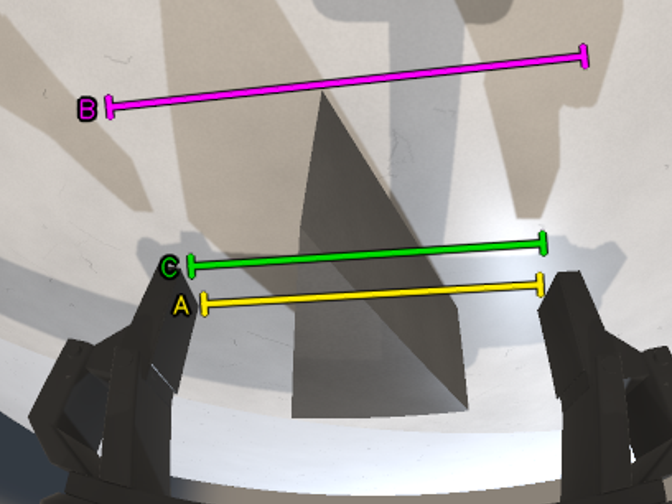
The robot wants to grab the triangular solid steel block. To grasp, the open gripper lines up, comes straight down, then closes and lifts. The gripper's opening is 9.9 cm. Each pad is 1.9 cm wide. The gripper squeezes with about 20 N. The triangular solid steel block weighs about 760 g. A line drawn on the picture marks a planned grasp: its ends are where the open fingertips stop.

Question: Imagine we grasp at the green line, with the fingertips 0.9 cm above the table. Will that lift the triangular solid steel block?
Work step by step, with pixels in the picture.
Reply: Open fingertips: (191, 266) and (543, 243)
Way in: clear.
The fingers overlap it by 3.0 cm from their tips.
Width at the pads: 3.4 cm
Once gripped, the pads press on it about 15° from head-on.
Weight: about 760 g
Center of mass: (364, 318), 1.3 cm horizontally from the middle of where it's gripped
The pads can hold that.
Answer: Yes
